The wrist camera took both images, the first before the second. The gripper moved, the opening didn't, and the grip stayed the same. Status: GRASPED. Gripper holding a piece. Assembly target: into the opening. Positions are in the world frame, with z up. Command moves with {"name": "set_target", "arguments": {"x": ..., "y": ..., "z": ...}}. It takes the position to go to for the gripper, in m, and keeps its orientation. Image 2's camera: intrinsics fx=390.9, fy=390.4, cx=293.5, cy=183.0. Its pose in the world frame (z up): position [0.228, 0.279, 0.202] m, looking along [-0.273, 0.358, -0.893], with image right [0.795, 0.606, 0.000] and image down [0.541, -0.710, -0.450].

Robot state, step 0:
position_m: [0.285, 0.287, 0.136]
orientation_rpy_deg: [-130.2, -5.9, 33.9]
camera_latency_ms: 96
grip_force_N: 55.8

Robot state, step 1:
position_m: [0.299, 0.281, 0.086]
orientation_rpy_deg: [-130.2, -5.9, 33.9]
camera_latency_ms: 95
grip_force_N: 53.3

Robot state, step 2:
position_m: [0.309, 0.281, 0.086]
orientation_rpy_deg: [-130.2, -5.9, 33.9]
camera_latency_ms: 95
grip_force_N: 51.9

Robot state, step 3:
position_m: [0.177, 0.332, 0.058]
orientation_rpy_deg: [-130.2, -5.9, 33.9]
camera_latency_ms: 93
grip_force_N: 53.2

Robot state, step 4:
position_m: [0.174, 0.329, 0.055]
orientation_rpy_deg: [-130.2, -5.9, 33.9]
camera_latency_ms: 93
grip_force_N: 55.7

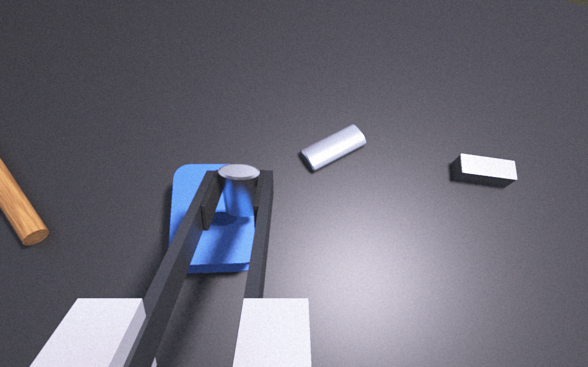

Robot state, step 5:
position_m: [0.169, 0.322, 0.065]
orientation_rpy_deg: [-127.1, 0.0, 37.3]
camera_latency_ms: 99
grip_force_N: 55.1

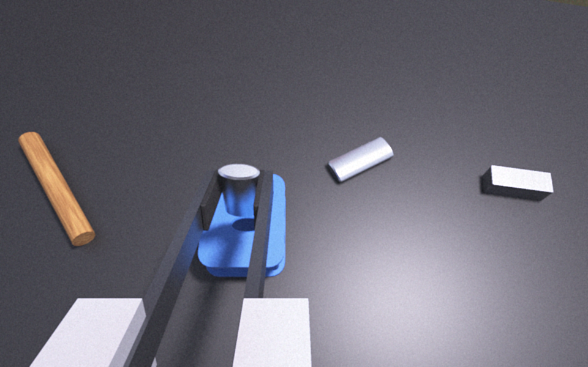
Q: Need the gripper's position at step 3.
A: [0.177, 0.332, 0.058]
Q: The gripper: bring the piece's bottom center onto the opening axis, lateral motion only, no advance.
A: {"name": "set_target", "arguments": {"x": 0.169, "y": 0.323, "z": 0.065}}
